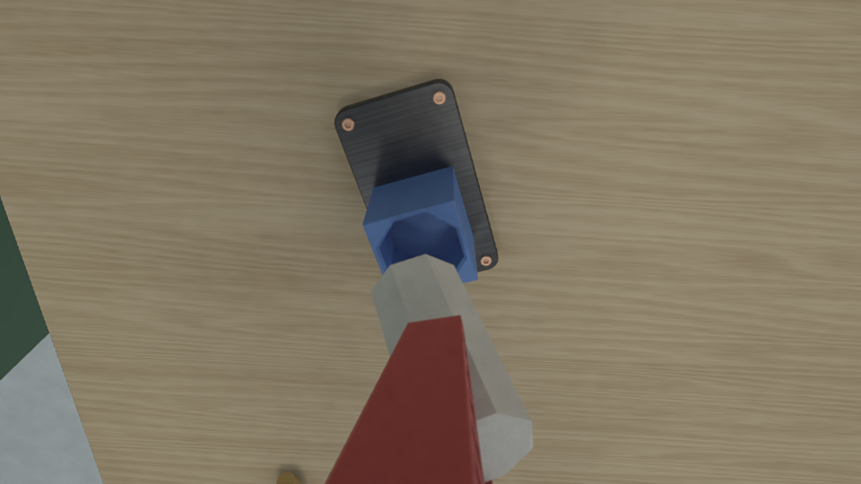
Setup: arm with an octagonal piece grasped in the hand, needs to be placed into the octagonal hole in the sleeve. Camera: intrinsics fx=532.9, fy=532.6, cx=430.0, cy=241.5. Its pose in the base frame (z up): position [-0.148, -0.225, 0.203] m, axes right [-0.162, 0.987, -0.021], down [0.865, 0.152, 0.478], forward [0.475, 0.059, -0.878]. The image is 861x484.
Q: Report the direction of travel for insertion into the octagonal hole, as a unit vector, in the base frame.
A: [0.00, 0.00, -1.00]
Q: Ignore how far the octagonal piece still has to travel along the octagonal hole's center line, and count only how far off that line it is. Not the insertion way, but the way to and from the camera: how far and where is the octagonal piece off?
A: 1 mm too far from the camera
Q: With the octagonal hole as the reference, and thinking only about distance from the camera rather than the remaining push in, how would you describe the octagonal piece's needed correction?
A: Closer to the camera
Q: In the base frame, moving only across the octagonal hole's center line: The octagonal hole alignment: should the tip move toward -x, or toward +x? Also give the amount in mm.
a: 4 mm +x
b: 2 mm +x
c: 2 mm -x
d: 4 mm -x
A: c
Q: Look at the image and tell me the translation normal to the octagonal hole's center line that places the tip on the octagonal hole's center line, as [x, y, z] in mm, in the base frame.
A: [-1.5, 1.2, 0.0]
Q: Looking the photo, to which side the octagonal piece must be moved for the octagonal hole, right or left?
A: Right
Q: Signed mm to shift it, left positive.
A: -1 mm
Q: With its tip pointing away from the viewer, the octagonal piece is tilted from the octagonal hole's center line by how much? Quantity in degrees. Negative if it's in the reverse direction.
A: -7.5
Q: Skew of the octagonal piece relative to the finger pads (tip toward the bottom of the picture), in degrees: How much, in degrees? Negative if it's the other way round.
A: -14.3
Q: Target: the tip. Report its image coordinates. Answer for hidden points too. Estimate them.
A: x=414, y=288
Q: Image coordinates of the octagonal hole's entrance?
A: x=421, y=253
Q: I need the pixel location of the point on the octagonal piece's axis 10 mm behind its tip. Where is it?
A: x=423, y=309
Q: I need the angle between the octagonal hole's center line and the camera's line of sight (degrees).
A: 29.9
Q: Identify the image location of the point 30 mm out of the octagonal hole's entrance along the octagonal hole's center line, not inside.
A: x=418, y=302
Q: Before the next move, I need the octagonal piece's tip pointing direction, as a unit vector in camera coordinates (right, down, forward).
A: [-0.28, -0.58, 0.76]
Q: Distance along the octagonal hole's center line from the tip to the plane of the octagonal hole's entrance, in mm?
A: 20 mm
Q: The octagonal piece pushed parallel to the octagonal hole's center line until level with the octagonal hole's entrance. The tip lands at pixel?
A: x=417, y=256
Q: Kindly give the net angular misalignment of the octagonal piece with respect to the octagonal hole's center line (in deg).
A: 19.4
